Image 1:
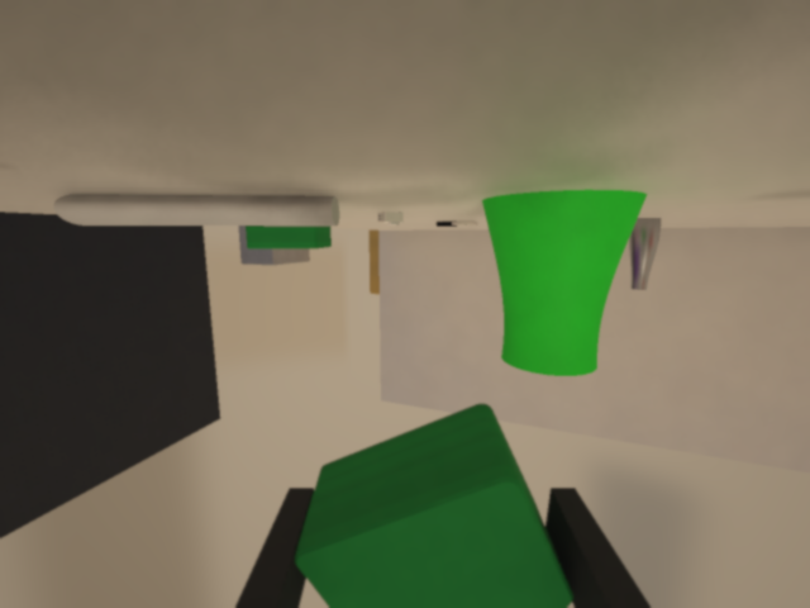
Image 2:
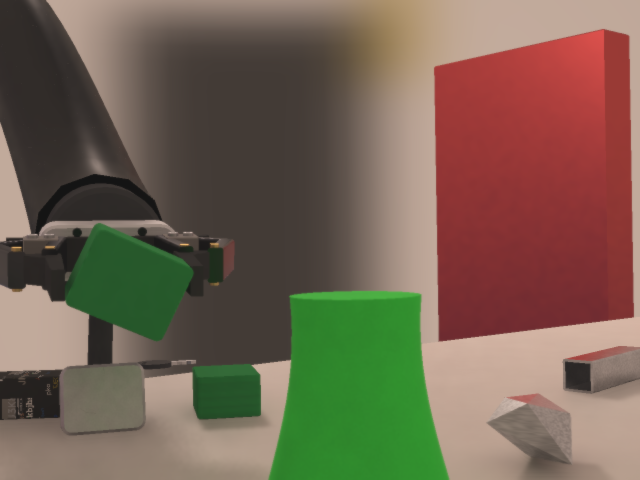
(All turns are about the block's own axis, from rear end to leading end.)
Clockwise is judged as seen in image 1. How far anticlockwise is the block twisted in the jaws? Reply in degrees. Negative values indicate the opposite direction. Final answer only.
+25

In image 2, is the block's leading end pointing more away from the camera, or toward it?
toward

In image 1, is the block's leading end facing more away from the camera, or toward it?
away
